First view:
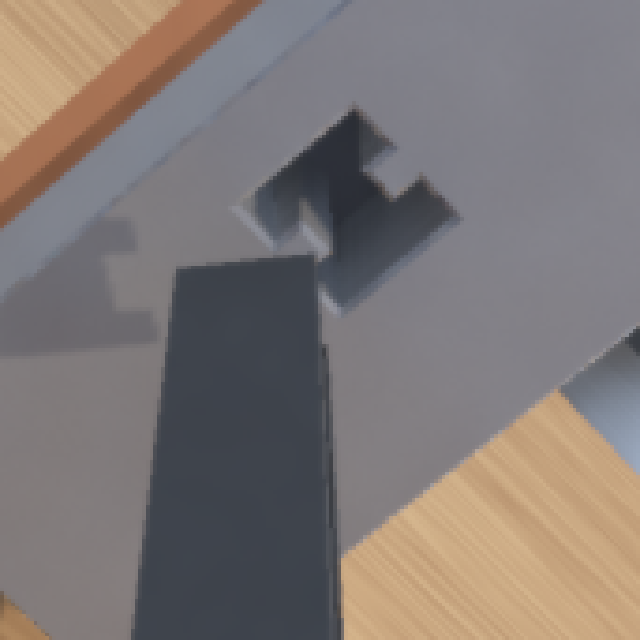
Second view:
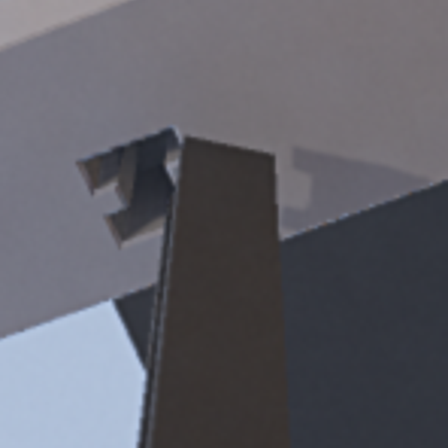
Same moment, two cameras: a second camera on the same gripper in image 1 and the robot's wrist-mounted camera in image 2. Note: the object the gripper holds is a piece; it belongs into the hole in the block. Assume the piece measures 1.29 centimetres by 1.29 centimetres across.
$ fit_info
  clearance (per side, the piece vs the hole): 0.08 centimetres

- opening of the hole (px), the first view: (346, 213)
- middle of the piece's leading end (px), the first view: (254, 323)
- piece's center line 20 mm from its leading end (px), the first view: (251, 430)
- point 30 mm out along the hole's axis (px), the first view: (354, 347)
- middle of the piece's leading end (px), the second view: (219, 185)
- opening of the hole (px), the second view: (146, 188)
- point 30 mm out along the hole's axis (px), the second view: (129, 303)
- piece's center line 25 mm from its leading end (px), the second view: (215, 278)
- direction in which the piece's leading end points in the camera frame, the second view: [-0.01, -0.34, 0.94]
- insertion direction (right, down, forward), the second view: [-0.01, -0.38, 0.93]
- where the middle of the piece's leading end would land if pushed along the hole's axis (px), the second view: (220, 160)
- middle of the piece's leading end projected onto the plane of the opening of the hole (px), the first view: (256, 289)

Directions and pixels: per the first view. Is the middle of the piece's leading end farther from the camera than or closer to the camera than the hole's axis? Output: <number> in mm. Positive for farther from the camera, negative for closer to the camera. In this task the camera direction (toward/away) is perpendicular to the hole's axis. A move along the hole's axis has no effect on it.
8.0

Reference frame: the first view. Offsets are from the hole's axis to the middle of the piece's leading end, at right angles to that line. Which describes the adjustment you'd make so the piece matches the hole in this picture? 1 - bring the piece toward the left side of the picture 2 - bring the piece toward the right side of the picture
2

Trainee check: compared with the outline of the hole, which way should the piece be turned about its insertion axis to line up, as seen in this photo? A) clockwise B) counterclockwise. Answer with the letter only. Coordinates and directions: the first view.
B

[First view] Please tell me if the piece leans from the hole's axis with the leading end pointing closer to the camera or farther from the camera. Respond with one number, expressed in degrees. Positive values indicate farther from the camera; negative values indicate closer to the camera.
-2

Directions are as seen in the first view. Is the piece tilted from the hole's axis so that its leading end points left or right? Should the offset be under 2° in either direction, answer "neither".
neither
